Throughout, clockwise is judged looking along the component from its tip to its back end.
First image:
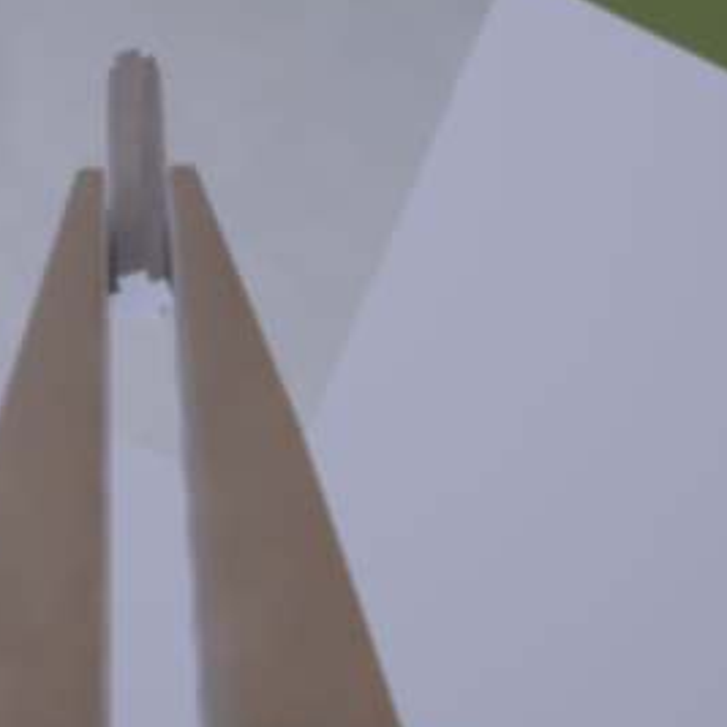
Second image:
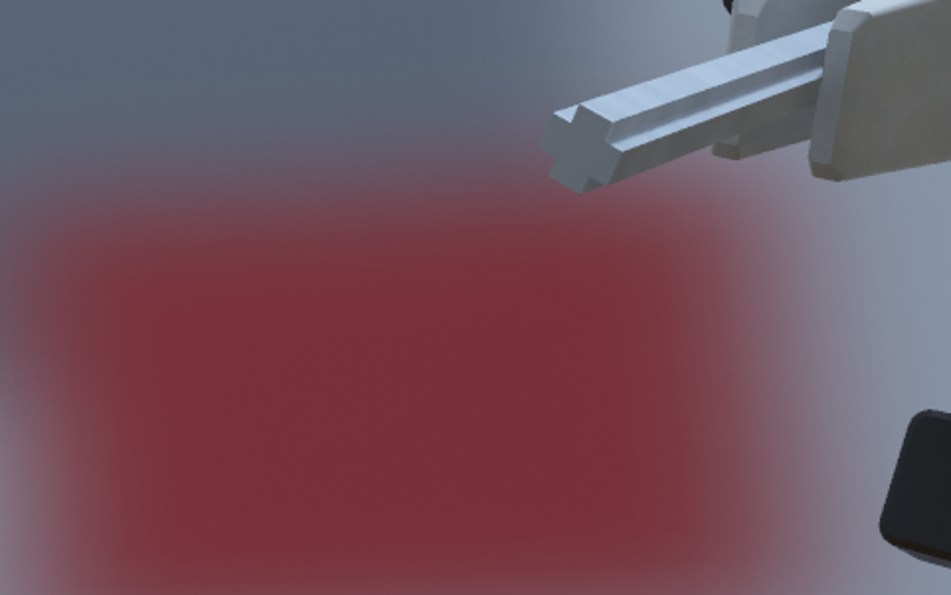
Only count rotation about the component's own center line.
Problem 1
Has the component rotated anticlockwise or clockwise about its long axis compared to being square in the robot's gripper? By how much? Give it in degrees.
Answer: 17° clockwise
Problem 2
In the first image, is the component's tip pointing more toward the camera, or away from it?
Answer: Away
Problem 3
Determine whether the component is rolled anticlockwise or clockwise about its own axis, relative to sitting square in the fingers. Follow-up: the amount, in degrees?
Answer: 17° clockwise
